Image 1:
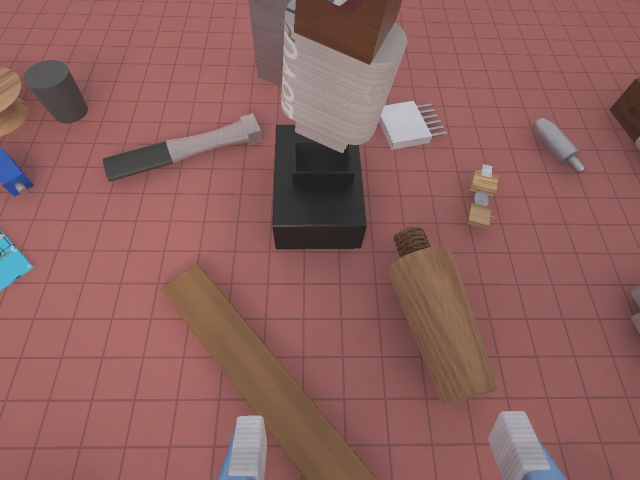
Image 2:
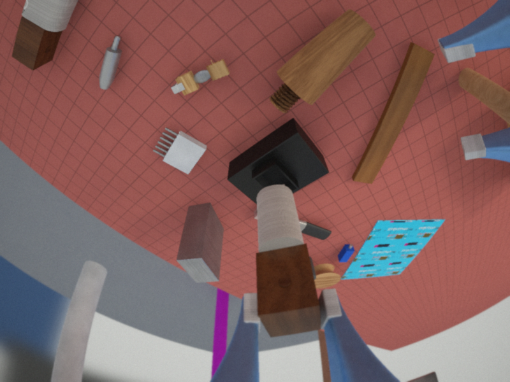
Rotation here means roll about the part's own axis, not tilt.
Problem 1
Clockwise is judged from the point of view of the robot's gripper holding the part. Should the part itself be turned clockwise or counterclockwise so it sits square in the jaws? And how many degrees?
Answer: clockwise, 13.9°
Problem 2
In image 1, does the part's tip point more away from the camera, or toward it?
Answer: away
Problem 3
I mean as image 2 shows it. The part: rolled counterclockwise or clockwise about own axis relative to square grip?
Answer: counterclockwise
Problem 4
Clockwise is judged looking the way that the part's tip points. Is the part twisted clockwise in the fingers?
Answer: no
